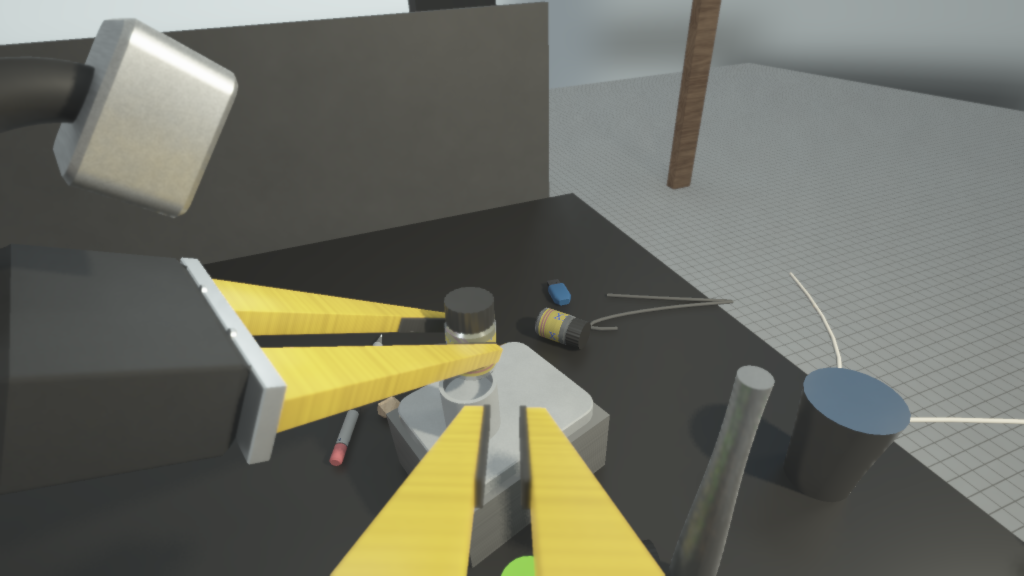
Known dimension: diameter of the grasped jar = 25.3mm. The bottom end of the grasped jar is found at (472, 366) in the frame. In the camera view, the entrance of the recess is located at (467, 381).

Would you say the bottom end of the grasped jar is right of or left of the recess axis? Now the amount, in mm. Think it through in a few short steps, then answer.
Leading end at (472, 366), recess at (467, 381)
Gap along the axis ≈ 7.6 mm
Pushed straight in, it lands at (473, 377)
Its miss has a component of 6.5 px right
Scale that way ≈ 1.89 px/mm
Offset = 6.5 / 1.89 = 3.4 mm
=> 3.4 mm right
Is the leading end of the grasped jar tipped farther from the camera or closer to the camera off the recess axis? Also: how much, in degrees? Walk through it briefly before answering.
Leading end at (472, 366)
30 mm back along its center line: (470, 319)
If it were straight, that would be at (466, 321)
The difference has a component of 1.3 px farther from the camera
At about 1.22 px/mm, that's 1.3 / 1.22 = 1.1 mm
Its top leans asin(1.1 / 30) = 2° that way, so its leading end points closer to the camera
=> 2 deg closer
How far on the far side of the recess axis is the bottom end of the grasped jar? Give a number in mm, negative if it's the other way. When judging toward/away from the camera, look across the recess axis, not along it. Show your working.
Leading end at (472, 366), recess at (467, 381)
Gap along the axis ≈ 7.6 mm
Pushed straight in, it lands at (473, 377)
Its miss has a component of 3.4 px farther from the camera
Scale that way ≈ 1.32 px/mm
Offset = 3.4 / 1.32 = 2.6 mm
=> 2.6
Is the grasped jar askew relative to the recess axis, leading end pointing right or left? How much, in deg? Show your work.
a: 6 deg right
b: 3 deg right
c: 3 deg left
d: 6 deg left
Leading end at (472, 366)
30 mm back along its center line: (470, 319)
If it were straight, that would be at (466, 321)
The difference has a component of 3.5 px right
At about 2.05 px/mm, that's 3.5 / 2.05 = 1.7 mm
Its top leans asin(1.7 / 30) = 3° that way, so its leading end points left
=> c
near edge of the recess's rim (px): (470, 400)
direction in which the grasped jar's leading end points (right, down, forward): [0.00, 0.85, 0.52]
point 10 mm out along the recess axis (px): (466, 367)
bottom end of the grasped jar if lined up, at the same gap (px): (466, 371)
